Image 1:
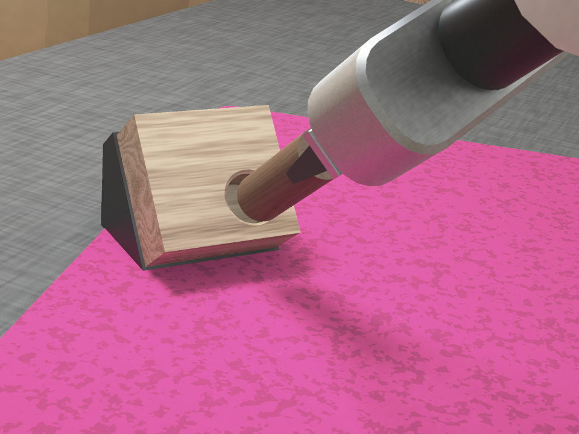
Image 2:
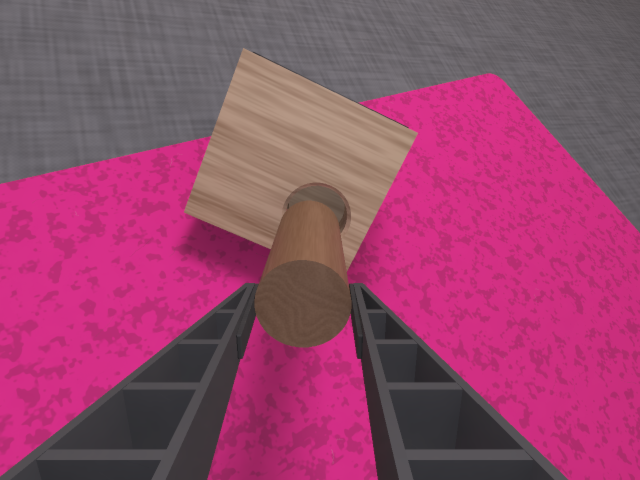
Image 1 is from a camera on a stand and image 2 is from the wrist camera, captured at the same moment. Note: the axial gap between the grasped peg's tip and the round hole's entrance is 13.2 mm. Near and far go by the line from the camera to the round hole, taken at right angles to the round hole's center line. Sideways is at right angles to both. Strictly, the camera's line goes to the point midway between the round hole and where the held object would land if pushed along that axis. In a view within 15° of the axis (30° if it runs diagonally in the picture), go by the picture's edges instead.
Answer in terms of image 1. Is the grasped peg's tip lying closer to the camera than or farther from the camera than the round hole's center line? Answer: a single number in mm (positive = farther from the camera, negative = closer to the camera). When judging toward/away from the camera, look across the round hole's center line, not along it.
-3.5
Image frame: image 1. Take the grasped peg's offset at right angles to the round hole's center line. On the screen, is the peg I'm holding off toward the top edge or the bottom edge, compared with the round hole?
bottom
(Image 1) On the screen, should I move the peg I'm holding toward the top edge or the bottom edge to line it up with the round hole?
top
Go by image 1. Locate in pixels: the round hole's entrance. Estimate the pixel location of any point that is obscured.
(251,197)
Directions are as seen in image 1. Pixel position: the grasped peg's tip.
(259,197)
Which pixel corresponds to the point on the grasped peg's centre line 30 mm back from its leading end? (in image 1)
(281,182)
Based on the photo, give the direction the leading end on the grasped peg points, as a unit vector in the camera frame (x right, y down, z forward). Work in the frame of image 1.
[-0.44, 0.28, 0.85]
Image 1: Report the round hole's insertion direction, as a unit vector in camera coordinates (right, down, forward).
[-0.44, 0.28, 0.85]
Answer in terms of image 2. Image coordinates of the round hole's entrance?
(316,217)
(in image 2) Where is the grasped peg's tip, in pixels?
(309,230)
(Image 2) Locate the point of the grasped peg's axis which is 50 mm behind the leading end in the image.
(306,267)
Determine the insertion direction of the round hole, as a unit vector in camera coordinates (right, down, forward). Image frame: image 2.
[0.00, -0.31, 0.95]
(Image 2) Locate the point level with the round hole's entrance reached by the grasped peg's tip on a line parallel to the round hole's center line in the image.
(310,223)
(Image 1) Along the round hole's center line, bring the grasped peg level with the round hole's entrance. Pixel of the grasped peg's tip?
(250,204)
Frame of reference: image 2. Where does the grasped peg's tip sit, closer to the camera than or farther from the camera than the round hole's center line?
farther
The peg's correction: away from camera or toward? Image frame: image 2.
Toward the camera.
